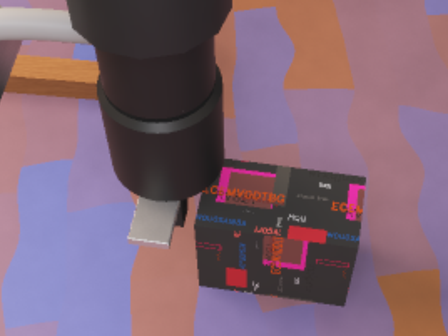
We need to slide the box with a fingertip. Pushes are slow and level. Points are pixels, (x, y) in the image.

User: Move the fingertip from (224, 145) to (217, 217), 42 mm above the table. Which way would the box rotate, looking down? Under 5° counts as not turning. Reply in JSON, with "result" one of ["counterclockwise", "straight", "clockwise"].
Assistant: {"result": "counterclockwise"}
